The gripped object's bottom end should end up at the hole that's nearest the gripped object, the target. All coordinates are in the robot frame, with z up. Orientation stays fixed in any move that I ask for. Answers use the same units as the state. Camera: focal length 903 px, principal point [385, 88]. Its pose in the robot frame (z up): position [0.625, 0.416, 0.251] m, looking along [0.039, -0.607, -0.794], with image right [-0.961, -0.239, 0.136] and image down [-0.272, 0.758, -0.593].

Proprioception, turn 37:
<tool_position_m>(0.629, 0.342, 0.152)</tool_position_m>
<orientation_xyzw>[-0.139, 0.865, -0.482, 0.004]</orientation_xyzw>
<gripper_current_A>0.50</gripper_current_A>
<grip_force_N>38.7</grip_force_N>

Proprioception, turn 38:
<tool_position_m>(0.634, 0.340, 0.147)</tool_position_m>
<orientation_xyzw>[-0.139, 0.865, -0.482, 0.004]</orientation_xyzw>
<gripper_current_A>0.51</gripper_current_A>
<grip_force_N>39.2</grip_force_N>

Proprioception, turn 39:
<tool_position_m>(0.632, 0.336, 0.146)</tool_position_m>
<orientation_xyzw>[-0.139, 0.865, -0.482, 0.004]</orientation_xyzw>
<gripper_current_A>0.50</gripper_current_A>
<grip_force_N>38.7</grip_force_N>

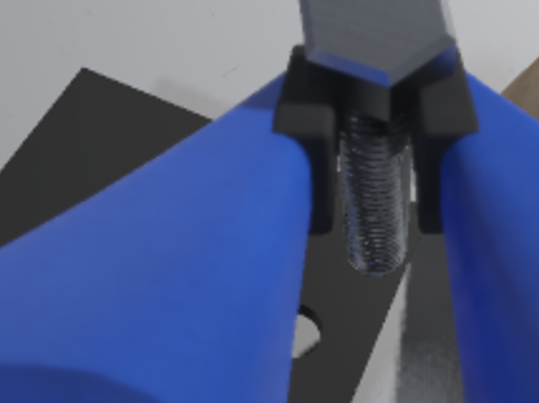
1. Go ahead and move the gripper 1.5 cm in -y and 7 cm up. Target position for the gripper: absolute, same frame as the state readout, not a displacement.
(0.632, 0.321, 0.216)

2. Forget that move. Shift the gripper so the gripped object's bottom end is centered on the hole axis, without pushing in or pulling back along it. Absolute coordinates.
(0.645, 0.339, 0.146)
